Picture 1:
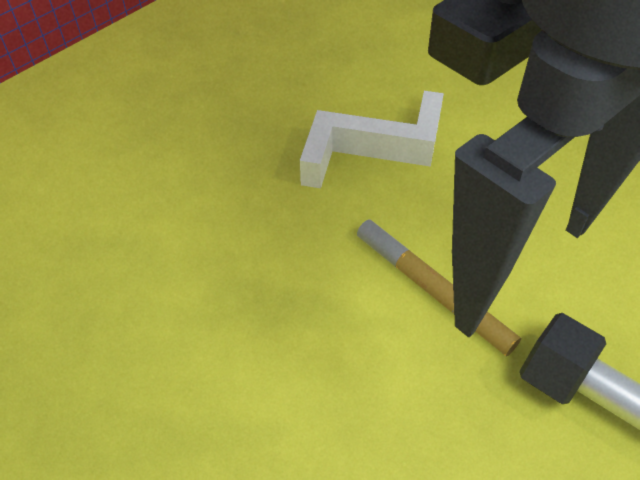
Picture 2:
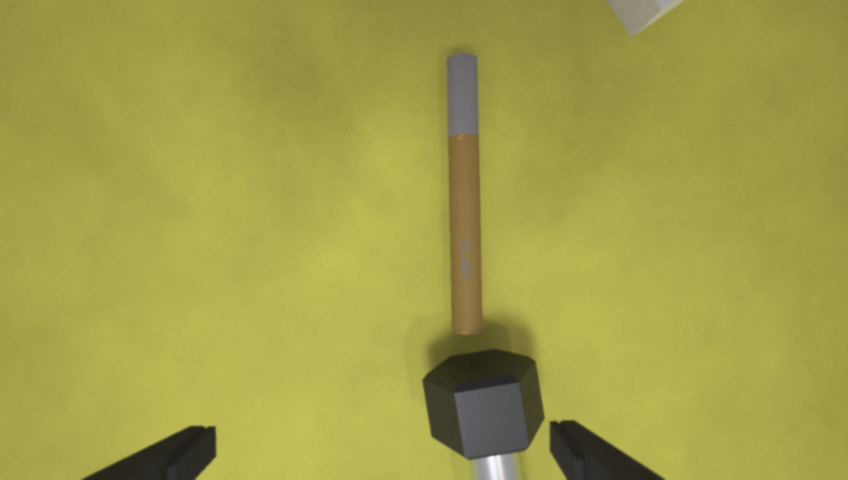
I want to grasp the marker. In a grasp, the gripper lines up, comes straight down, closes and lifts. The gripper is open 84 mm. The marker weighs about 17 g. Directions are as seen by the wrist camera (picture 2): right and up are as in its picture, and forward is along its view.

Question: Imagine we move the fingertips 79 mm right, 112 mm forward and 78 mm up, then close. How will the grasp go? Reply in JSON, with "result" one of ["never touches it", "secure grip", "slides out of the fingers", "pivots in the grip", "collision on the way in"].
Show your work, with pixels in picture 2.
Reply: Open fingertips: (476, 186) and (639, 185)
Their height above the table: 9 mm
Way in: a finger hits the marker at (467, 190).
Answer: {"result": "collision on the way in"}

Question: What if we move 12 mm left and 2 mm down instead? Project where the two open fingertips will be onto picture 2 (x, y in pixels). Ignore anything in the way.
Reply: (169, 448) and (501, 443)

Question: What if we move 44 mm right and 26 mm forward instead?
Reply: (397, 401) and (663, 397)
